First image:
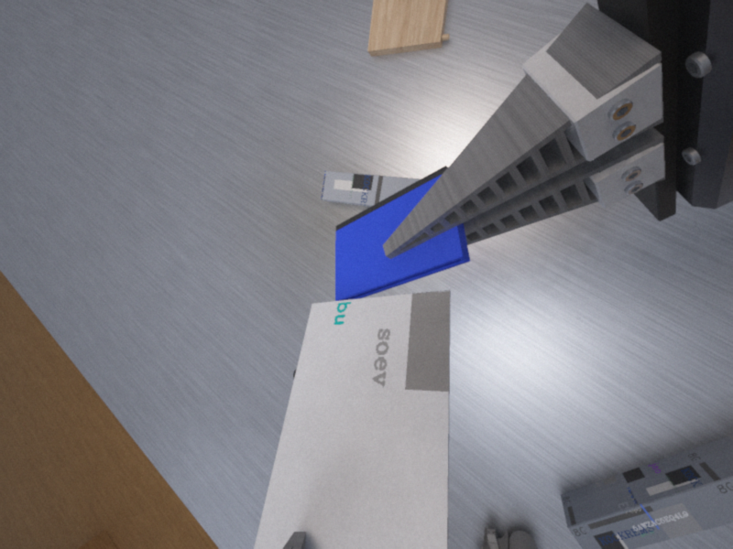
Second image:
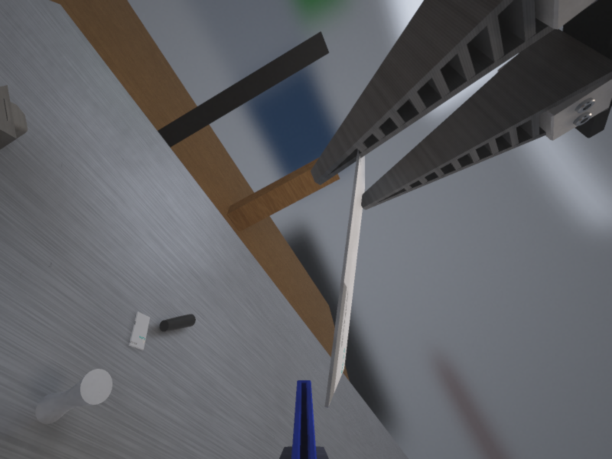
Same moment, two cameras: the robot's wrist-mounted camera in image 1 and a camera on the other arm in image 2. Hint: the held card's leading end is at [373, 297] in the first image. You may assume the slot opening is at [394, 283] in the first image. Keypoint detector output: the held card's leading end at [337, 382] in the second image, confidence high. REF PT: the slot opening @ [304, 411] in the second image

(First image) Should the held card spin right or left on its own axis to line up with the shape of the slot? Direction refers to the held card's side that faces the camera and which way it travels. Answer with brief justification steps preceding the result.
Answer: Across its leading end, its midline runs from [315, 303] to [445, 290]
Matched to the slot, that would run from [325, 309] to [438, 282]
So it's rolled about 13° right
Final answer: left
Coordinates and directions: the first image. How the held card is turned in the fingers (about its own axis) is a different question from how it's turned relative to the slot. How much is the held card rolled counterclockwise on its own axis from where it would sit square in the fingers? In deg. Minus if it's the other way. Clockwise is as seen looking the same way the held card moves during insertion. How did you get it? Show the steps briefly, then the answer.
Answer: Across its leading end, its midline runs from [315, 303] to [445, 290]
Square in the fingers, that would run from [303, 288] to [447, 306]
So it's rolled about 28° counterclockwise
Final answer: 28
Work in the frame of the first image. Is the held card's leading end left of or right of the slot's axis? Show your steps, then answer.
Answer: Leading end at [373, 297], slot at [394, 283]
Gap along the axis ≈ 8.1 mm
Pushed straight in, it lands at [372, 276]
Its miss has a component of 21.2 px left
Scale that way ≈ 2.68 px/mm
Offset = 21.2 / 2.68 = 7.9 mm
Final answer: left
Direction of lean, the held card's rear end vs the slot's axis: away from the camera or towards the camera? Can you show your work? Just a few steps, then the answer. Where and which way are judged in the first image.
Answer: If it were straight, the held card would be seen about 70° from end-on
It's seen about 65° from end-on
Its rear end leans 70 - 65 = 5° towards the camera, so its leading end points away from the camera
Final answer: towards
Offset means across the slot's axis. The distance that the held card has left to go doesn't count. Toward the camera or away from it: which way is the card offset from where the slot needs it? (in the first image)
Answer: Toward
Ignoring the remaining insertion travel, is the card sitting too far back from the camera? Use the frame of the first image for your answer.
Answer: No.
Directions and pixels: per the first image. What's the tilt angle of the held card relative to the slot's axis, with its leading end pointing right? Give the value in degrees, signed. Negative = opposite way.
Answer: 9
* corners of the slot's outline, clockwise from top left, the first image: [342, 300], [458, 260], [461, 262], [345, 302]
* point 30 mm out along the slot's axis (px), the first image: [400, 363]
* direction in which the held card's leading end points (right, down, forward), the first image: [0.14, -0.86, 0.48]
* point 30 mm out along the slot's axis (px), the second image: [304, 315]
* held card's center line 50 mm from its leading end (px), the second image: [354, 240]
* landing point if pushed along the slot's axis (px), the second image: [337, 409]
